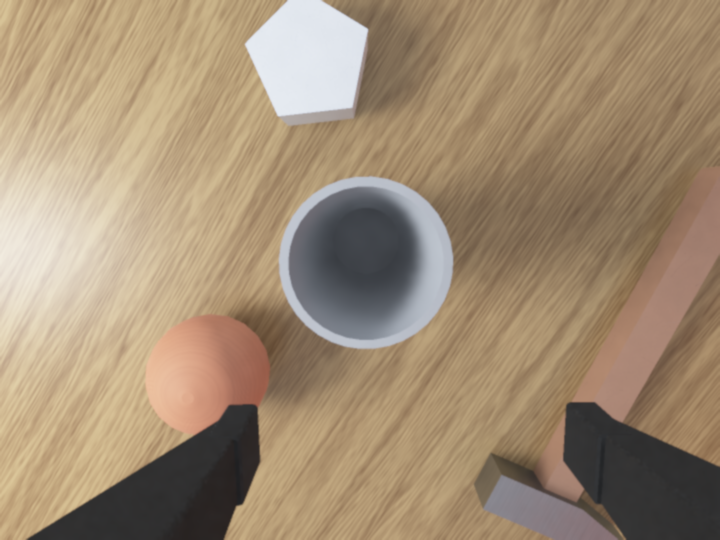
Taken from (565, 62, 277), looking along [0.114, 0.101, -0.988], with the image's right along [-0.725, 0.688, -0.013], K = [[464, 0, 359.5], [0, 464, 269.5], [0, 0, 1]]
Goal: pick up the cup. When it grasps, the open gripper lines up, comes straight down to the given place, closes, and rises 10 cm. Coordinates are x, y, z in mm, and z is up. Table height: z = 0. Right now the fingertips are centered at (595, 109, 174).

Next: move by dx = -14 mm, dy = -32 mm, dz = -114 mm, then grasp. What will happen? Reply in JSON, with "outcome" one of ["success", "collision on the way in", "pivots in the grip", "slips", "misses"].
{"outcome": "success"}

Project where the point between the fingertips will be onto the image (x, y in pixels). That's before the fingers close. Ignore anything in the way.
(363, 246)

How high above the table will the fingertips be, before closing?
60 mm

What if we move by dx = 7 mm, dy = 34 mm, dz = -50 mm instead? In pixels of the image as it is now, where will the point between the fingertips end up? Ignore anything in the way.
(449, 440)
